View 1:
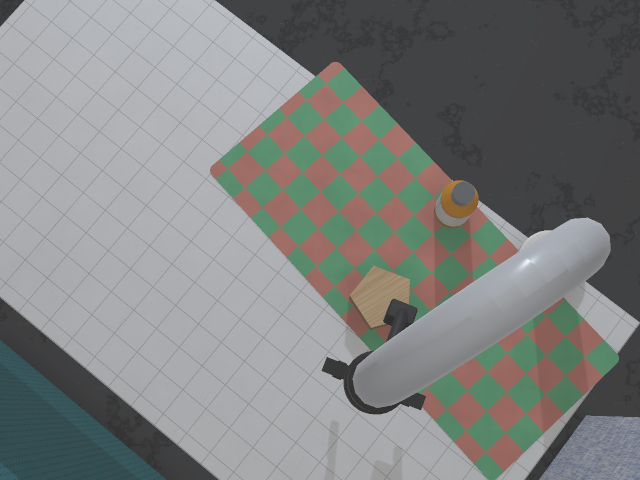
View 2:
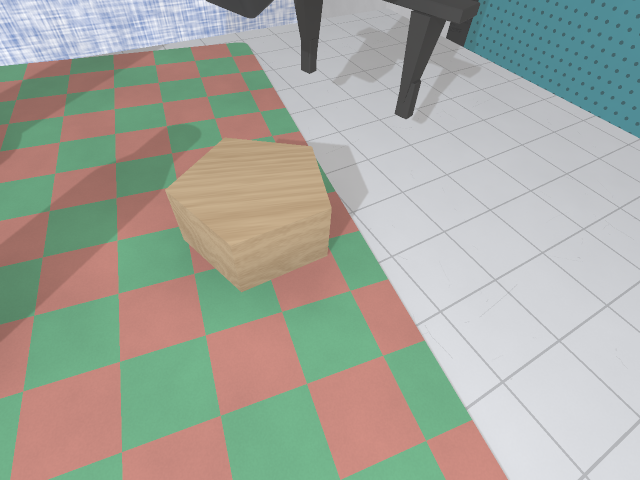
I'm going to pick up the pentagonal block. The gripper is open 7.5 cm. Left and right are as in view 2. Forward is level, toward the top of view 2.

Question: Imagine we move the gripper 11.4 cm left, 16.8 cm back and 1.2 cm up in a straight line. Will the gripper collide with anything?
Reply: No.
